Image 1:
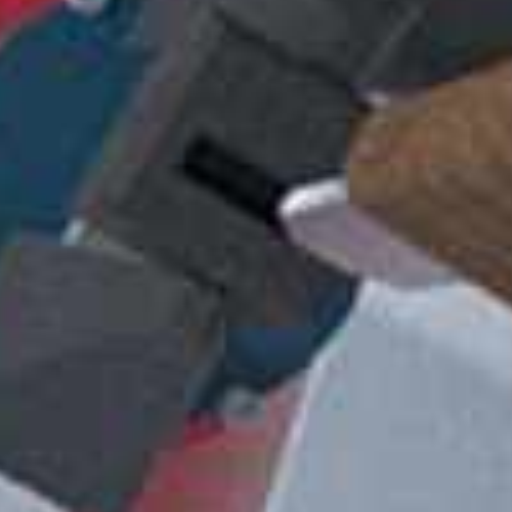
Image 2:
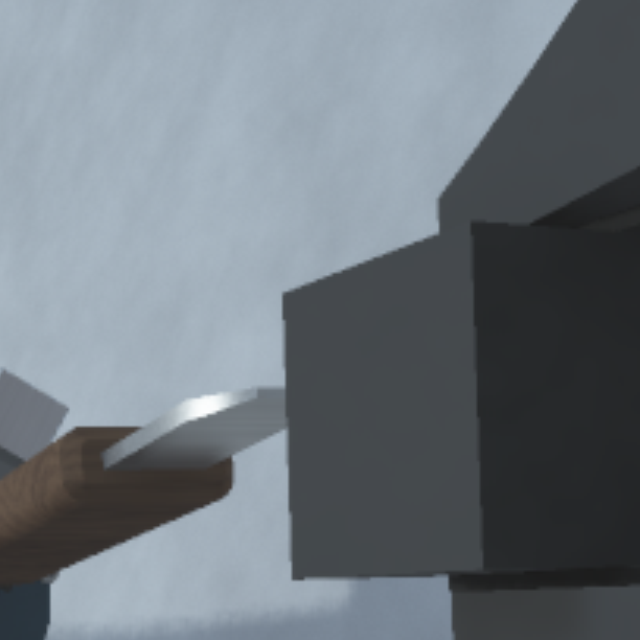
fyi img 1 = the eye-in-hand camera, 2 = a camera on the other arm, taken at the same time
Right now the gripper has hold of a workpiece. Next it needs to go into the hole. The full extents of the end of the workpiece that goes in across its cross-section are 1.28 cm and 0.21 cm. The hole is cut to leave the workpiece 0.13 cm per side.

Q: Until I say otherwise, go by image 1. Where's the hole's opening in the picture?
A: (255, 192)
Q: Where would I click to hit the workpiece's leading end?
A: (317, 249)
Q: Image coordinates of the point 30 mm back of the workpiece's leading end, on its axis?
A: (449, 222)
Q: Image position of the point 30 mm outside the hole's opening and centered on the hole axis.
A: (325, 178)
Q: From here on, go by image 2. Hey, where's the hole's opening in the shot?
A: (407, 409)
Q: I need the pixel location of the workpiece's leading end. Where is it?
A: (277, 392)
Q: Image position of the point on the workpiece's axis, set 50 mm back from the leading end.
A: (109, 485)
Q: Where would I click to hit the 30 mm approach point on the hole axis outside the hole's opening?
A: (233, 447)
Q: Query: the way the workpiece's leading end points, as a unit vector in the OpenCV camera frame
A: [0.30, -0.13, -0.95]
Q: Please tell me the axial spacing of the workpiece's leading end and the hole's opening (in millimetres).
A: 26 mm
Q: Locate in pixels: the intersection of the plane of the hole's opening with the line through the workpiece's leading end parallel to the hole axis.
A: (437, 349)
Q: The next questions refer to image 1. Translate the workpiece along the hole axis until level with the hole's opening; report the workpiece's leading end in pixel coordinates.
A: (256, 253)
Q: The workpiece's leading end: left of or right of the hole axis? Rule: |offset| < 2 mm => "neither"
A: neither
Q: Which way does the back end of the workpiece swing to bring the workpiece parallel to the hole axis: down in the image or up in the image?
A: Down
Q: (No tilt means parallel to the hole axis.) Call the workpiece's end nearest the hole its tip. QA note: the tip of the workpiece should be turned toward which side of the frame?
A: Right
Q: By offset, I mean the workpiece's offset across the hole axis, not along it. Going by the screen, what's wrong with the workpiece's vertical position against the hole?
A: It's low
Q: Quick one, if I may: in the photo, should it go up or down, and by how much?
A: Up, 6 mm
